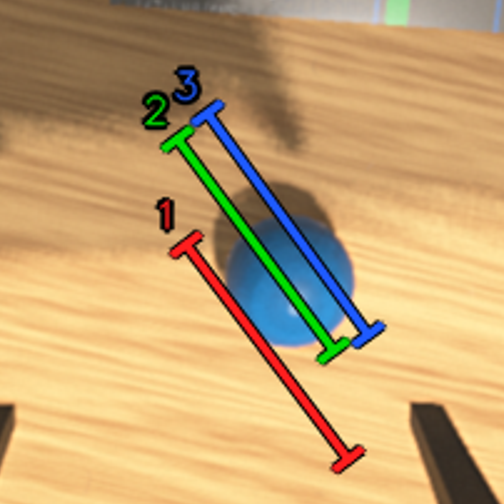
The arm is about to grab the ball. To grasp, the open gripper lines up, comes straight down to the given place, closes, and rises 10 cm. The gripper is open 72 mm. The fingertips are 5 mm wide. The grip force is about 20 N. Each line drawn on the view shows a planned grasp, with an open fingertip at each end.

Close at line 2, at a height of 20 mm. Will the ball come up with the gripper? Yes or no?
Yes
